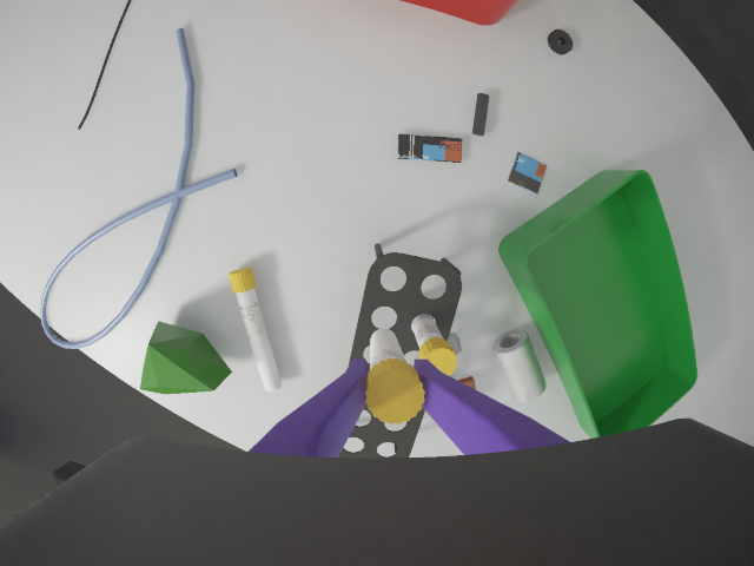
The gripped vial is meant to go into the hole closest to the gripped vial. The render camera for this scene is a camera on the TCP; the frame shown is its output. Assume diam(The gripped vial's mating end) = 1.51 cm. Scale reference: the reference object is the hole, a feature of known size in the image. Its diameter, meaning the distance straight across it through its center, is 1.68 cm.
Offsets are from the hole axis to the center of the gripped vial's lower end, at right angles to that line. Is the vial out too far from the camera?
Yes
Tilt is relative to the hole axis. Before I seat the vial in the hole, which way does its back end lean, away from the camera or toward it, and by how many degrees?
Toward the camera, by 13 degrees.
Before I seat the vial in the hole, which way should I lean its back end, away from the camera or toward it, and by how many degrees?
Away from the camera, by 13 degrees.
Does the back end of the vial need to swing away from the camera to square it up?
Yes
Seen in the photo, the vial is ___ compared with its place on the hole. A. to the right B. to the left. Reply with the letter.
B
